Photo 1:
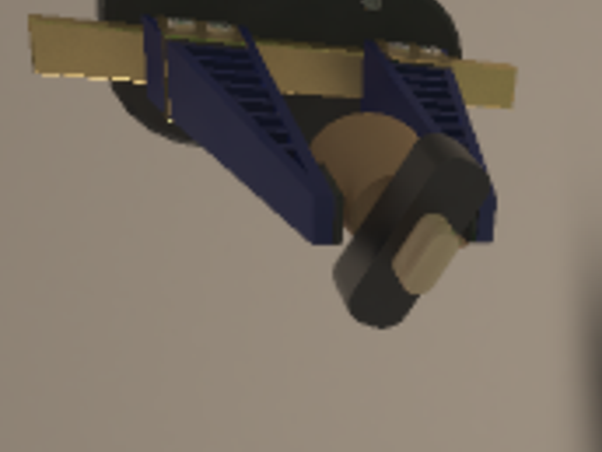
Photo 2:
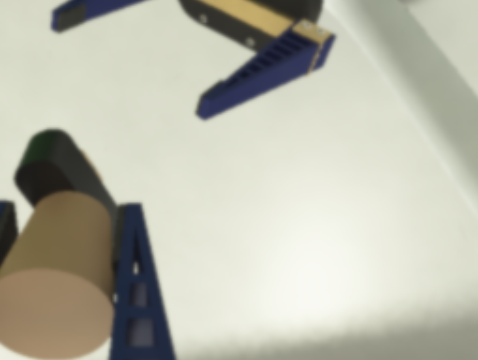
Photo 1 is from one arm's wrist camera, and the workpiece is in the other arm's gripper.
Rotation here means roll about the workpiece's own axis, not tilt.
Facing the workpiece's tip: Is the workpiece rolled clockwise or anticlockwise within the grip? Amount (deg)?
Clockwise, 28°

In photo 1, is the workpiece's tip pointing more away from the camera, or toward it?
Toward
